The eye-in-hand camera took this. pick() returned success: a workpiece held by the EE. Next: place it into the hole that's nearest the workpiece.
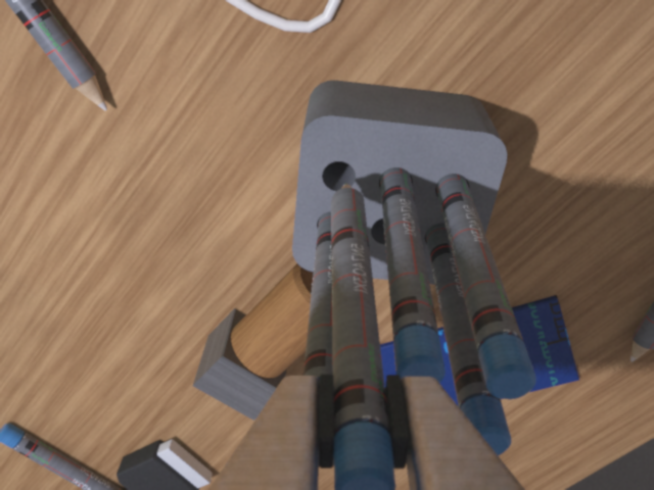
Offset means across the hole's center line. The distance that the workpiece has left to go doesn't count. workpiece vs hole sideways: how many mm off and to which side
2 mm, right
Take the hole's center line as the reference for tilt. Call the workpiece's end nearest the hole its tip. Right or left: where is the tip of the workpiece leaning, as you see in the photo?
left
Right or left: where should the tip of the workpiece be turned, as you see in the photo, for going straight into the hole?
right
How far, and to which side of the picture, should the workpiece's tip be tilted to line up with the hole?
2° to the right
